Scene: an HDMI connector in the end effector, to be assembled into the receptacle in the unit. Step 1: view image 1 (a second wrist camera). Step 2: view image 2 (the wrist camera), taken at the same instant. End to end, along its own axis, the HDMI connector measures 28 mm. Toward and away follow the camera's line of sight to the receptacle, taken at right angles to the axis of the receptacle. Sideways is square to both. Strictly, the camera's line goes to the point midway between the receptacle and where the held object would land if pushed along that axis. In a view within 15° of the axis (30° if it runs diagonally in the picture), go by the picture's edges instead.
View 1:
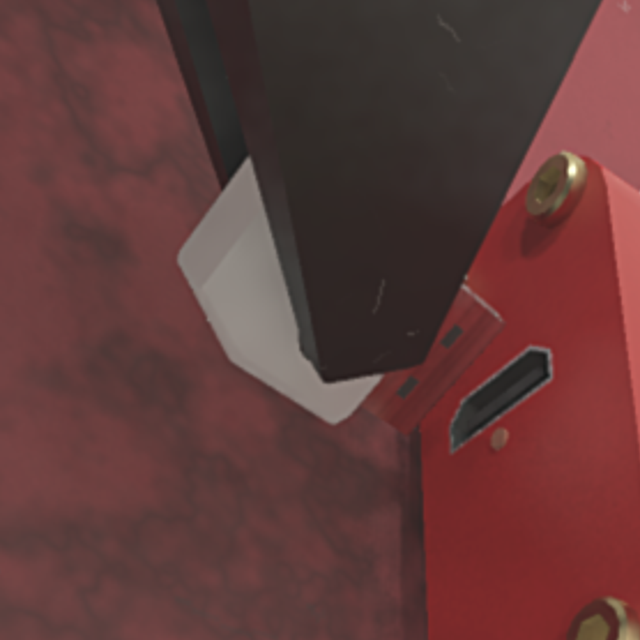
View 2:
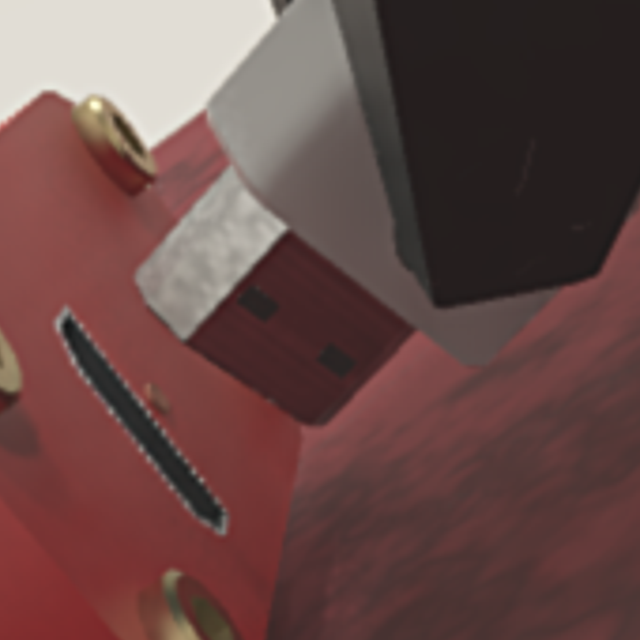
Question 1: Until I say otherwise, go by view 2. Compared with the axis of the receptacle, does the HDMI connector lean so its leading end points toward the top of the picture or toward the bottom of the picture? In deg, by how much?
12° down
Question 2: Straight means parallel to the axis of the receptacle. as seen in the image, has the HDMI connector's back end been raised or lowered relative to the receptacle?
it's been raised.
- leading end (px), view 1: x=447, y=370
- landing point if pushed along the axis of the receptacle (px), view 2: x=143, y=429
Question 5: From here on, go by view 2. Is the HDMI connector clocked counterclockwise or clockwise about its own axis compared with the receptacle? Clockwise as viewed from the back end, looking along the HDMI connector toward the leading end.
counterclockwise
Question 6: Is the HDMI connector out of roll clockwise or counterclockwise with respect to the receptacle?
counterclockwise
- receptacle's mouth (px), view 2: x=143, y=429
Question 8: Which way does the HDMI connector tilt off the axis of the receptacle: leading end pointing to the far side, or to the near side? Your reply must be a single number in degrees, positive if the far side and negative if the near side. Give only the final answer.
+1
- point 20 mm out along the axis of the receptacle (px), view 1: x=334, y=313
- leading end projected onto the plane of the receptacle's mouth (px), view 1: x=497, y=395
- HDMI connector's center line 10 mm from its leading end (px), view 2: x=356, y=234
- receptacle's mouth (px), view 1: x=497, y=395
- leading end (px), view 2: x=235, y=365
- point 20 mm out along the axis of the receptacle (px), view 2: x=432, y=229
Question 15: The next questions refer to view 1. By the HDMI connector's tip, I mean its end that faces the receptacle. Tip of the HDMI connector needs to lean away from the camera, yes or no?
No
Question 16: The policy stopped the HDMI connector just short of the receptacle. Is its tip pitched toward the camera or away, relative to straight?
Its tip is pitched away from the camera.
